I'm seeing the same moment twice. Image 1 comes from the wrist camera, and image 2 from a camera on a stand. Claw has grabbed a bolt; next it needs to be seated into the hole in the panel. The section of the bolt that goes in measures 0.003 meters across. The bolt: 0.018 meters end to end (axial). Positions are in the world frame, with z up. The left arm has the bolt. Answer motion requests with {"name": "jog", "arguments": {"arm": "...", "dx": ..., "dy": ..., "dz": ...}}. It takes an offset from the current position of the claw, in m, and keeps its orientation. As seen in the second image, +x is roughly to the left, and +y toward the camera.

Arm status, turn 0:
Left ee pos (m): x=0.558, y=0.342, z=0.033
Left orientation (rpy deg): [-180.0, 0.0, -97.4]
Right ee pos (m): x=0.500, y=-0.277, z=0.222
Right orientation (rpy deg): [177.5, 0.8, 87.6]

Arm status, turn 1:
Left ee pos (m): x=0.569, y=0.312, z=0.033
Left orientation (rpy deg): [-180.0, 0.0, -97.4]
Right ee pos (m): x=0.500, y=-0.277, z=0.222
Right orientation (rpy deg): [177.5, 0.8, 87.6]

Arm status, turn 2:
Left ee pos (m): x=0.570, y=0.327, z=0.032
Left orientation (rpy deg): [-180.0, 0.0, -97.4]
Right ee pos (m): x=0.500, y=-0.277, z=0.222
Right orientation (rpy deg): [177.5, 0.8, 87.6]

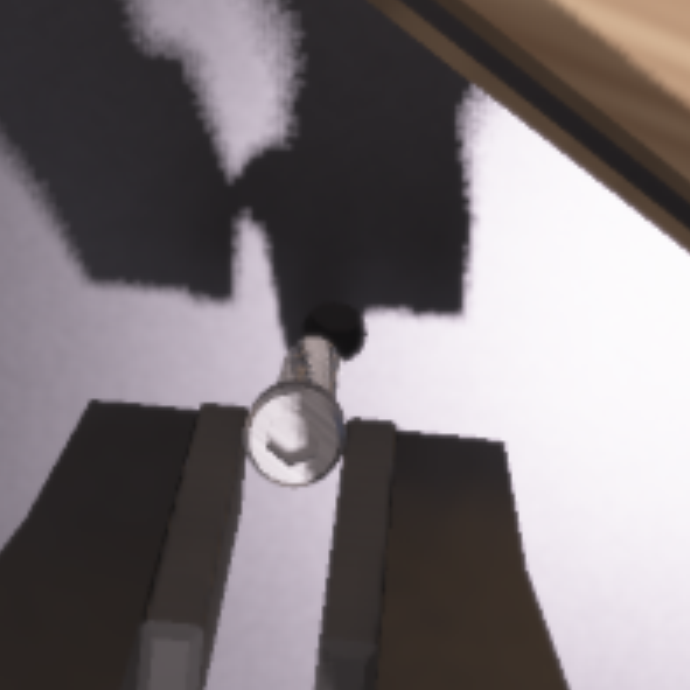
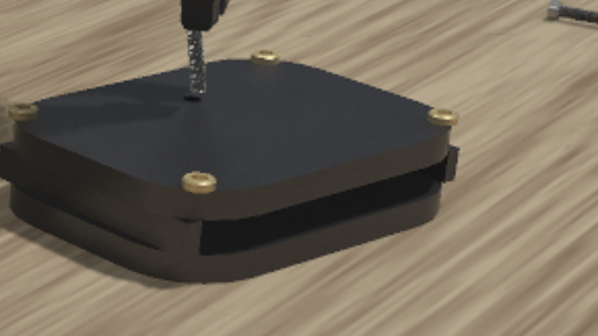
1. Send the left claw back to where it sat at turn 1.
{"name": "jog", "arguments": {"arm": "left", "dx": -0.001, "dy": -0.015, "dz": 0.001}}
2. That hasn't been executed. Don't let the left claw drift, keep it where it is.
{"name": "jog", "arguments": {"arm": "left", "dx": 0.000, "dy": 0.000, "dz": 0.000}}
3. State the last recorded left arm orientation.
[-180.0, 0.0, -97.4]
